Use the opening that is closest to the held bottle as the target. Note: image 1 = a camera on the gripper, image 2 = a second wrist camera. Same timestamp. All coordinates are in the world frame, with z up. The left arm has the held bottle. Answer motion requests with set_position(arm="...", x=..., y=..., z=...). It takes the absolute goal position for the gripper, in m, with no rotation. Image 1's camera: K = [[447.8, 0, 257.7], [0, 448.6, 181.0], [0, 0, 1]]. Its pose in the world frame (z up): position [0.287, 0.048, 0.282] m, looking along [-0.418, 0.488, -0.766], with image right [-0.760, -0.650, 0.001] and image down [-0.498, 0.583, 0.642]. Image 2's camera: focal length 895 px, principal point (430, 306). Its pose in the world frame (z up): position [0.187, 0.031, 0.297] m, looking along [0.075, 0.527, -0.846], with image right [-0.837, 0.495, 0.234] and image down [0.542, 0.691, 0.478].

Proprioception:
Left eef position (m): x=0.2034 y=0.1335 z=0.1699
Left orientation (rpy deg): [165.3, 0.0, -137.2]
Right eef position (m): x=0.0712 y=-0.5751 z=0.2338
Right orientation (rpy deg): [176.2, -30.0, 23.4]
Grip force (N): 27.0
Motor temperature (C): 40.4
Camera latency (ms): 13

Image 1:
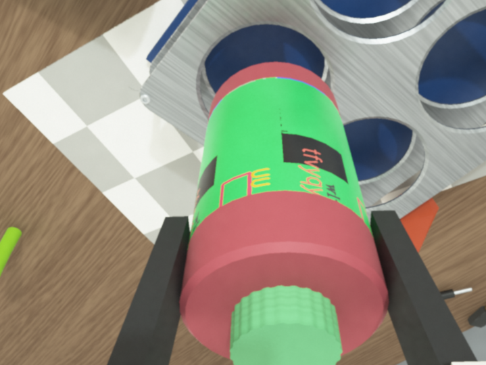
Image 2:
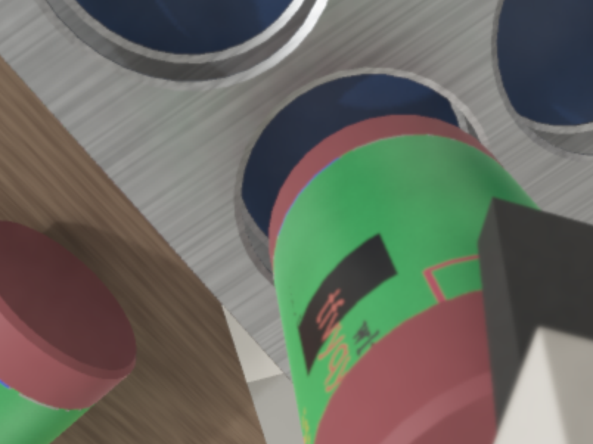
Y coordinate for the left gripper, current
0.1335 m
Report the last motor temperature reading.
40.4 C
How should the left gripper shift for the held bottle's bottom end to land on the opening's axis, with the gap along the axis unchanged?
set_position(arm="left", x=0.2059, y=0.1362, z=0.1699)
